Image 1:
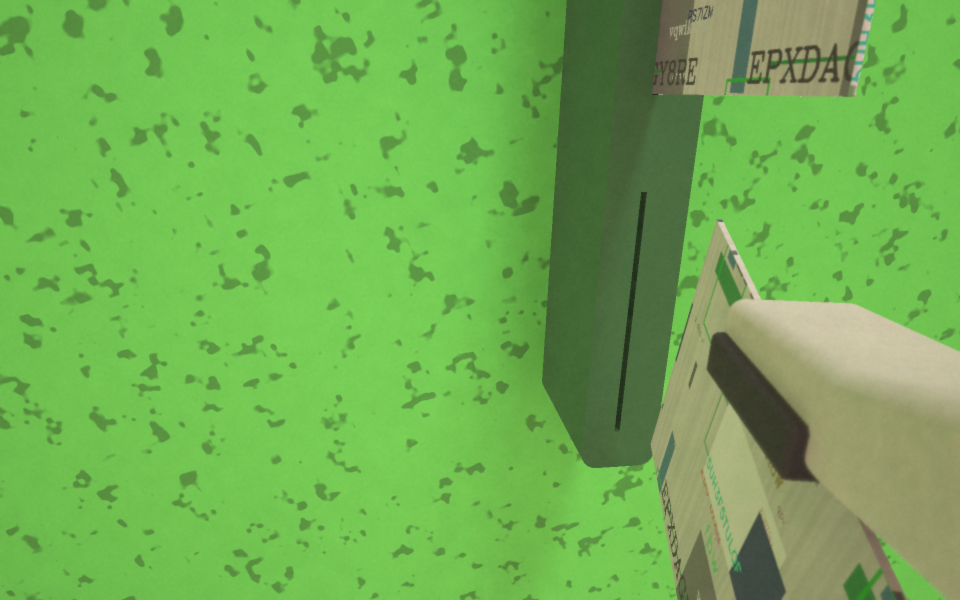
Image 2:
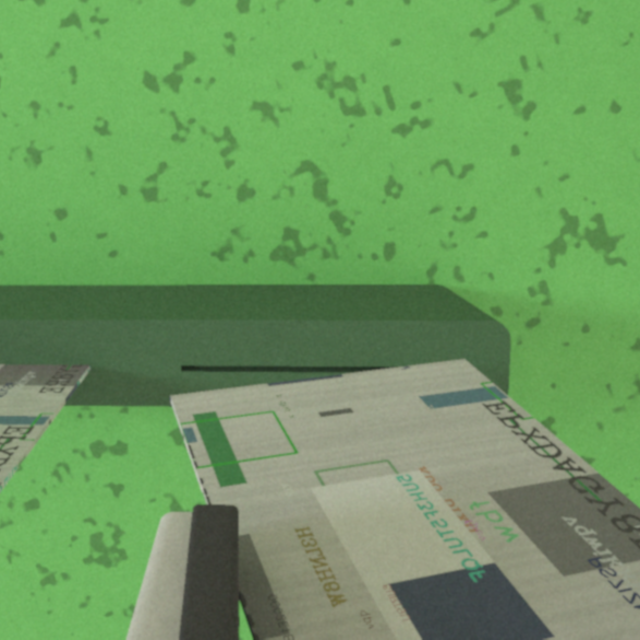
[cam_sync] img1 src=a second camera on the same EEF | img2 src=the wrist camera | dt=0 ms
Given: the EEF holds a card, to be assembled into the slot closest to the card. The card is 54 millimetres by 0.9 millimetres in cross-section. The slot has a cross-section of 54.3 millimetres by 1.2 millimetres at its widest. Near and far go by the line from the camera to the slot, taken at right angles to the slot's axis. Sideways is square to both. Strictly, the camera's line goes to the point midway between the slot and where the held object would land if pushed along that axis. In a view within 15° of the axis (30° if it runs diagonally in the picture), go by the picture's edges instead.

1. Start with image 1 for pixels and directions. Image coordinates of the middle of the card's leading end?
(681, 346)

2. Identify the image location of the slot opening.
(629, 319)

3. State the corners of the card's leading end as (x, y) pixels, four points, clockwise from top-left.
(714, 226), (719, 226), (656, 439), (651, 438)

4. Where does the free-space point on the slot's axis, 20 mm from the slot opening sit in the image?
(670, 359)

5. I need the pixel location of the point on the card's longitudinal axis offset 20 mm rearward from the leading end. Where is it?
(702, 426)

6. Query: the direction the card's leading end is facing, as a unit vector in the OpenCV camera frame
[0.10, -0.58, 0.81]

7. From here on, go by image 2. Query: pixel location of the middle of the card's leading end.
(324, 378)

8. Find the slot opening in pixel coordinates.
(318, 369)

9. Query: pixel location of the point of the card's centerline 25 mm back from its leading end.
(394, 470)

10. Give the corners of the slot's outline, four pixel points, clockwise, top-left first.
(186, 365), (454, 367), (453, 373), (186, 371)

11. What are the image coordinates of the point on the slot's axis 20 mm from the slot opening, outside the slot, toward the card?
(330, 405)

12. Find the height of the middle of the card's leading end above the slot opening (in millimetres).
16.4

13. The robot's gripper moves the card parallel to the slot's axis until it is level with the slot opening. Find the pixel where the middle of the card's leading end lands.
(314, 351)

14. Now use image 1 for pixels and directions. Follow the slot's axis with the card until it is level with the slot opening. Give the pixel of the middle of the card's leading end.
(646, 316)

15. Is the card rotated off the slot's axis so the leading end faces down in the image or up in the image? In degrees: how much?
21.3° up

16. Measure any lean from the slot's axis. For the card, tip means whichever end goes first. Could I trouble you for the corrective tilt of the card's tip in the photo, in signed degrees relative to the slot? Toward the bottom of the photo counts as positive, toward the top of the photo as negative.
+21.3°

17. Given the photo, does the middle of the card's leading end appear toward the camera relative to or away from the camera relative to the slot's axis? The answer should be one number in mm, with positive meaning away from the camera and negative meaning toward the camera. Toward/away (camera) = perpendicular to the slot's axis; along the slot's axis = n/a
2.2
